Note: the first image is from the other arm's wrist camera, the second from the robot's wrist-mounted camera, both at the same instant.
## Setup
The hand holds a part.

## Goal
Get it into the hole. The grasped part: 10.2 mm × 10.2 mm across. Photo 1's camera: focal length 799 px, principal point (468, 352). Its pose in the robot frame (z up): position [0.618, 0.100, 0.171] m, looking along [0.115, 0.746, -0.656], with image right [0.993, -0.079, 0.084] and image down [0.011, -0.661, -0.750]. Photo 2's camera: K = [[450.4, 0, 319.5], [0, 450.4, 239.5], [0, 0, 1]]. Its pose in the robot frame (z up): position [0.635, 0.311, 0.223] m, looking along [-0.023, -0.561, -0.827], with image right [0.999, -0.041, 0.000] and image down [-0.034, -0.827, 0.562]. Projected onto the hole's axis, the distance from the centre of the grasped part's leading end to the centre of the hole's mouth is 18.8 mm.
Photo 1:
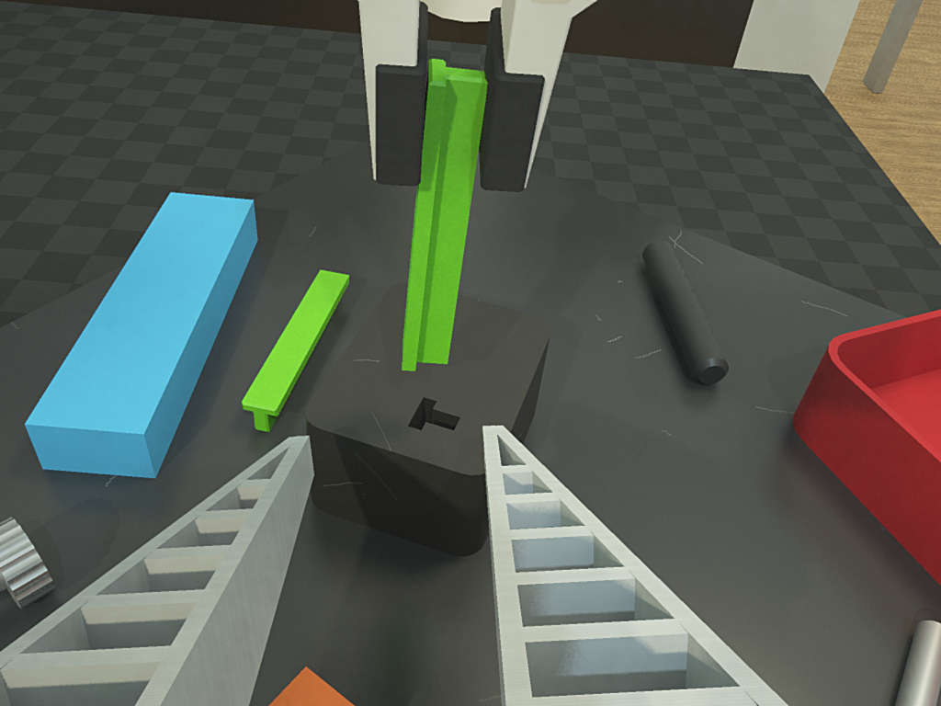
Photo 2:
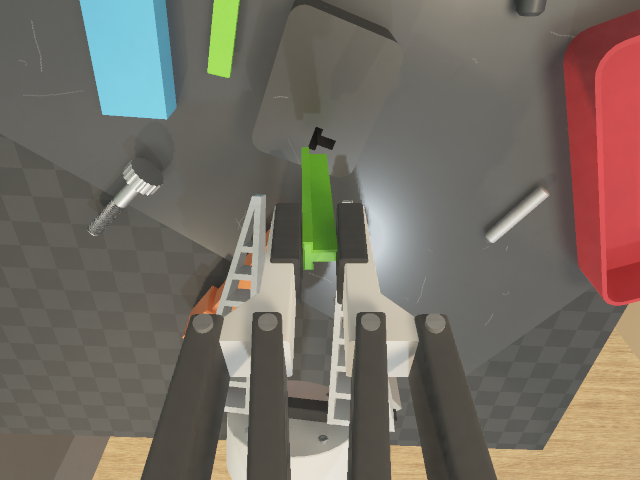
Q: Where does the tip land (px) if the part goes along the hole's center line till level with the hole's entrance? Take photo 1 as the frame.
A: (421, 415)
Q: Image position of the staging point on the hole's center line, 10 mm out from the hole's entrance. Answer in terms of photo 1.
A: (438, 387)
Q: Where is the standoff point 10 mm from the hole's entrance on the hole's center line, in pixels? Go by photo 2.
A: (323, 150)
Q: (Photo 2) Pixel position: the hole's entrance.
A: (322, 141)
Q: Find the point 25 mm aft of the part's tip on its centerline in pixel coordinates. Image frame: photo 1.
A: (435, 269)
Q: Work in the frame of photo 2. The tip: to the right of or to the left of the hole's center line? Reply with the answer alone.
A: left
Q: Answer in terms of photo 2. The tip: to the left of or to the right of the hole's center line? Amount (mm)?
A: 3.7 mm left
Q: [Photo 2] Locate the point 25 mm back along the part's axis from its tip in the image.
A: (316, 187)
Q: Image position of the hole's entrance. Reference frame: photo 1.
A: (436, 417)
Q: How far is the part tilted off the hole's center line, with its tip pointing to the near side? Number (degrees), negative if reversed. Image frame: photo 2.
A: 1
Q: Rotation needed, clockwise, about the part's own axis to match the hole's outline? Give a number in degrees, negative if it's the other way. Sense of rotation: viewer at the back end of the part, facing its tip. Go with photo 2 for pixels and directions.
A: 21
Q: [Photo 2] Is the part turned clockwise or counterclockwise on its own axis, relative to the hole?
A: counterclockwise
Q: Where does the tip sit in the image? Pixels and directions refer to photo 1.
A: (424, 357)
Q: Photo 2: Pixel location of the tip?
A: (314, 158)
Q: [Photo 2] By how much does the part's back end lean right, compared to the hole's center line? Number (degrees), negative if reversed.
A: 2
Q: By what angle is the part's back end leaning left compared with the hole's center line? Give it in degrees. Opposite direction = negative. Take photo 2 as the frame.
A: -2
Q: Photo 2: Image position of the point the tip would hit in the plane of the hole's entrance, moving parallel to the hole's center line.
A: (314, 140)
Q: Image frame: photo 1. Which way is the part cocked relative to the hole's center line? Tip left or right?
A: left
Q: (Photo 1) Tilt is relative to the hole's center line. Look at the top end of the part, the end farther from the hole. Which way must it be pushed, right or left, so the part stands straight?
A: Left
